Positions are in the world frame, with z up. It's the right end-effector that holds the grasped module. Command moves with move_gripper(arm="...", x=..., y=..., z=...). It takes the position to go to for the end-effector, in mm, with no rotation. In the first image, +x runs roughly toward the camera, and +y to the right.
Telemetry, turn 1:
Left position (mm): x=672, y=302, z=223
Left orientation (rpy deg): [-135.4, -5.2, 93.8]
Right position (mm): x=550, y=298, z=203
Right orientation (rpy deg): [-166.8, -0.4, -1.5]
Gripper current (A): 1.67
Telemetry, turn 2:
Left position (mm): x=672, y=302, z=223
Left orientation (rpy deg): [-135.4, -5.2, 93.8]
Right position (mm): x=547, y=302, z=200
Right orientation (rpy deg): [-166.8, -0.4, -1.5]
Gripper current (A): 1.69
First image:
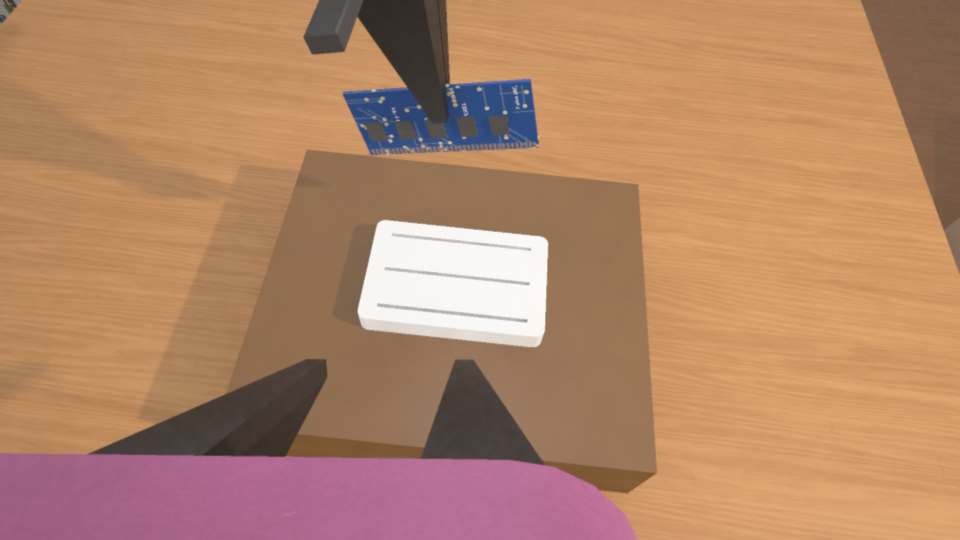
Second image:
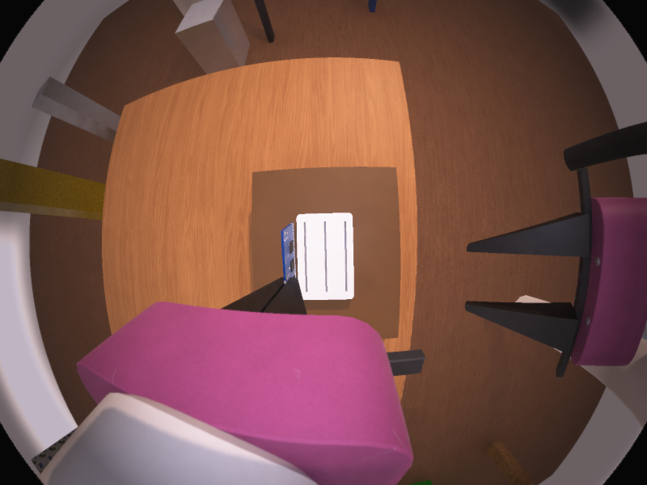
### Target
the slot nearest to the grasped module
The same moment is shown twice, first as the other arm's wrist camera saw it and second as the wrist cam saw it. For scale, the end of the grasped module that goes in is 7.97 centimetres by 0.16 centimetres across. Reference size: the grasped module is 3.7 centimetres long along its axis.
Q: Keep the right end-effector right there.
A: move_gripper(arm="right", x=547, y=302, z=200)
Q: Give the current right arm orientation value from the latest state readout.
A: [-166.8, -0.4, -1.5]
